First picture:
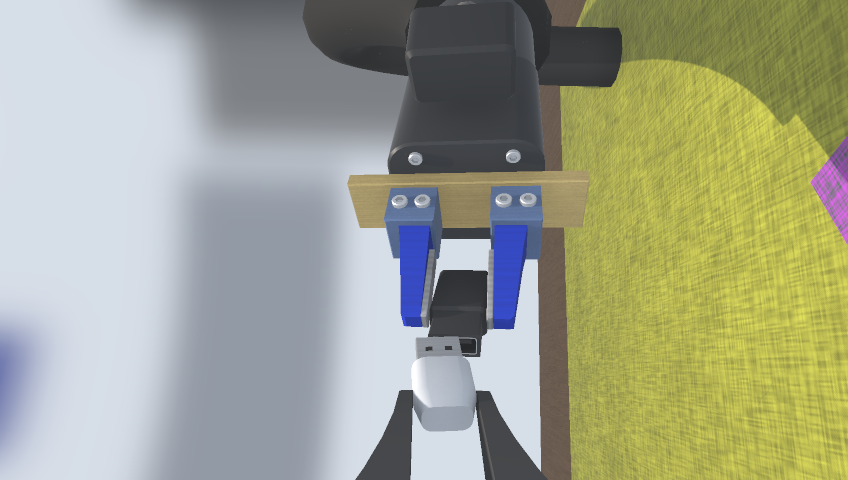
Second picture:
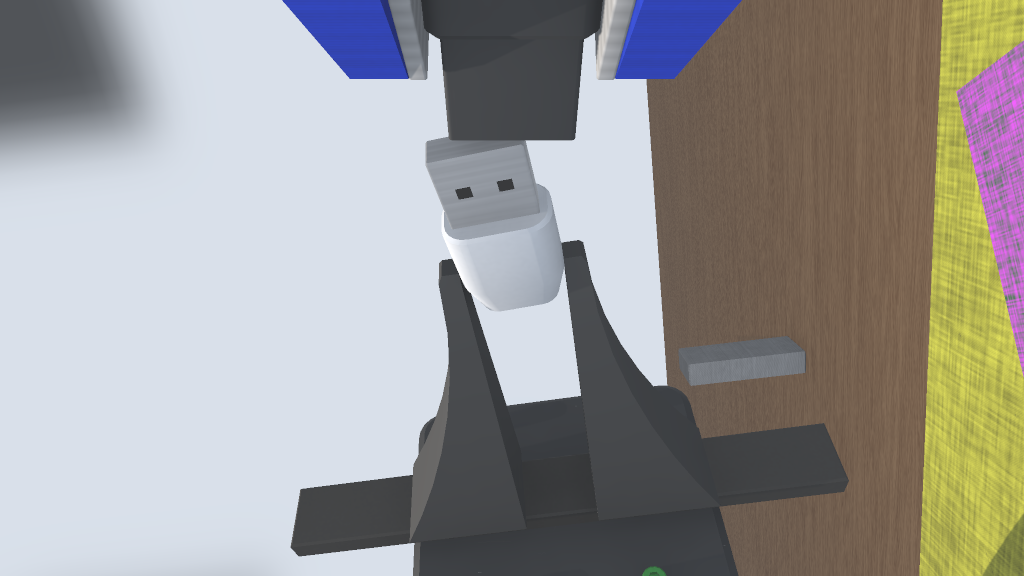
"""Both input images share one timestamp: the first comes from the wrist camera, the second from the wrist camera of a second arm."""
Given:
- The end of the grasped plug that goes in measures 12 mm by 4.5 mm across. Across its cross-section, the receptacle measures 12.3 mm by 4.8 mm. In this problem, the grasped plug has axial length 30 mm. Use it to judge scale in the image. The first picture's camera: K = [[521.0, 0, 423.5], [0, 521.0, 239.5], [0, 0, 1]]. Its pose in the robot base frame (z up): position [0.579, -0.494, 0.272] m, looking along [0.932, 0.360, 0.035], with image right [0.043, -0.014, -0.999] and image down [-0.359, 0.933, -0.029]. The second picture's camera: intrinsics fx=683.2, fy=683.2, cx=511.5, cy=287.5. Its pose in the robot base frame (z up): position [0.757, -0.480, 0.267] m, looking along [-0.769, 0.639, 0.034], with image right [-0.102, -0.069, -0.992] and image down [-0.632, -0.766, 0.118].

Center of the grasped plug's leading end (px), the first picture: [436, 343]
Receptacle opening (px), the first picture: [454, 345]
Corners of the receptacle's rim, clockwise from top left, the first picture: [432, 337], [475, 338], [476, 353], [433, 351]
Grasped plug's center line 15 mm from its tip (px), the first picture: [441, 377]
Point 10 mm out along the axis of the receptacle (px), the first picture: [450, 365]
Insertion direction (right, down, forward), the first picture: [0.14, -0.35, 0.92]
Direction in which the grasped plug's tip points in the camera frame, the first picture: [-0.06, -0.40, 0.92]
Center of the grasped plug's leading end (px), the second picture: [473, 142]
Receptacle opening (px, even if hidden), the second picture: [511, 121]
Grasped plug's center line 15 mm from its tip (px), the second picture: [499, 225]
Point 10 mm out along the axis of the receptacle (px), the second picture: [511, 184]
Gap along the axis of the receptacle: 1.8 mm
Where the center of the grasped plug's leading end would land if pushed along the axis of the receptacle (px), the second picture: [472, 130]
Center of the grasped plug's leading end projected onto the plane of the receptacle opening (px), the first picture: [437, 339]
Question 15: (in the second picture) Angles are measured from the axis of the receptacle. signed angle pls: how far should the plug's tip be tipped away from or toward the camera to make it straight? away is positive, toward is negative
+2.8°
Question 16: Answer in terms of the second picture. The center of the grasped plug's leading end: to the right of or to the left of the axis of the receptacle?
Left
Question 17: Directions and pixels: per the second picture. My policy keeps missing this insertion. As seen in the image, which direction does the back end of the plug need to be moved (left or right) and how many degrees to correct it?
Left, 11.5 degrees
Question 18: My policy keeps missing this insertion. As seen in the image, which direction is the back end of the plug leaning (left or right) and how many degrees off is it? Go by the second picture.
Right, 11.5 degrees
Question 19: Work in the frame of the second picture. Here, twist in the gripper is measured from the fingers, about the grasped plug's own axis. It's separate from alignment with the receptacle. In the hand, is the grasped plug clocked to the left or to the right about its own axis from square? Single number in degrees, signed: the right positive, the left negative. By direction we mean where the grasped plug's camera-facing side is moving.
-0.4
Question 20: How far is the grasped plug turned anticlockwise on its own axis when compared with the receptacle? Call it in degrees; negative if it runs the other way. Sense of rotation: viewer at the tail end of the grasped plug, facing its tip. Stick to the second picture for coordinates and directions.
-3.5
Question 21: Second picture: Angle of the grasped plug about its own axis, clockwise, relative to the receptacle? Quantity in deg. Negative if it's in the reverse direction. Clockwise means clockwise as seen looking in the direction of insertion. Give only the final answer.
3.5
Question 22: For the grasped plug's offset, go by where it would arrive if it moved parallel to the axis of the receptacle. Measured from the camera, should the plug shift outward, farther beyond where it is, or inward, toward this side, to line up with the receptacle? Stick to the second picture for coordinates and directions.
Outward
